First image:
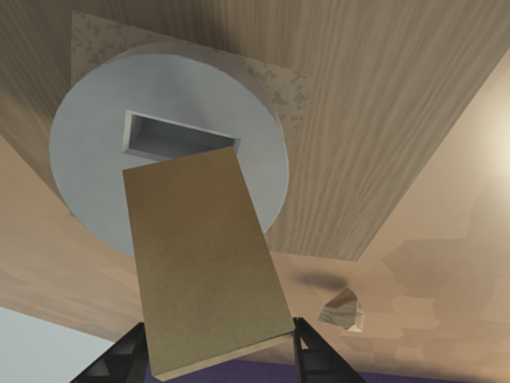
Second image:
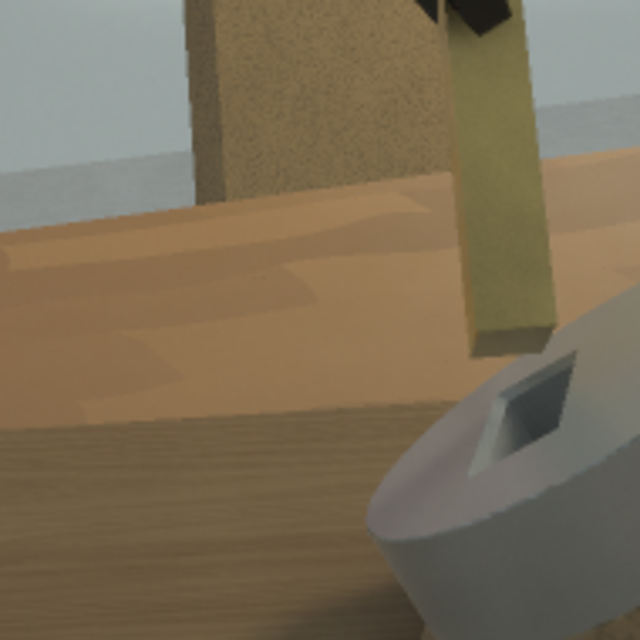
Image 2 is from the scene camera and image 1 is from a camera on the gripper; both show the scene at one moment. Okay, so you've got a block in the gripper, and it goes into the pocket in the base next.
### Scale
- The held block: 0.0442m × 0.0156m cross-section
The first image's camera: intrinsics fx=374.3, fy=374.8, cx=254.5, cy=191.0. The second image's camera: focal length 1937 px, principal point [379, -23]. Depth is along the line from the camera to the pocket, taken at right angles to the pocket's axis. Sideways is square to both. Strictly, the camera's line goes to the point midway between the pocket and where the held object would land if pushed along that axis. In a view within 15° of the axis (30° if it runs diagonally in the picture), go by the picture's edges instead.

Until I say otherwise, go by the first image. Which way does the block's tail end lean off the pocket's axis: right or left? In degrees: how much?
right, 27 deg

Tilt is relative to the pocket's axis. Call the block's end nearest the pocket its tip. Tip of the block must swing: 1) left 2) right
2

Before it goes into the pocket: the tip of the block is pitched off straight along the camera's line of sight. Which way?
Toward the lens

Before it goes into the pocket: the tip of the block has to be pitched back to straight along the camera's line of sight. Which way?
Away from the lens

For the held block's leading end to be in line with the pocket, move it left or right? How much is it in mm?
left, 4 mm

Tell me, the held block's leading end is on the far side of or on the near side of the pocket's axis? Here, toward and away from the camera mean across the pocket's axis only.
far side

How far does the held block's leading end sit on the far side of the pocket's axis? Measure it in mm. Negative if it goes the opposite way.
4

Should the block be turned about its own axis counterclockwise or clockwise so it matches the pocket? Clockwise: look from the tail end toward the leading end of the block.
clockwise
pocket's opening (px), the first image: [181, 145]
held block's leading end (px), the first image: [181, 168]
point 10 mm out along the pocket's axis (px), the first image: [177, 155]
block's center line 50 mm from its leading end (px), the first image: [209, 281]
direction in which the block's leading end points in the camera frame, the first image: [-0.29, -0.82, 0.50]
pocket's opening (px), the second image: [525, 410]
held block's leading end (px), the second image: [511, 343]
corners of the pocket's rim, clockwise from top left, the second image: [503, 392], [569, 355], [549, 429], [476, 470]
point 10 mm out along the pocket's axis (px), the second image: [498, 367]
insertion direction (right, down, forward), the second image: [0.53, 0.85, 0.00]
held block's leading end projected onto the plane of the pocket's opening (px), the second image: [544, 395]
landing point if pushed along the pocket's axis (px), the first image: [186, 155]
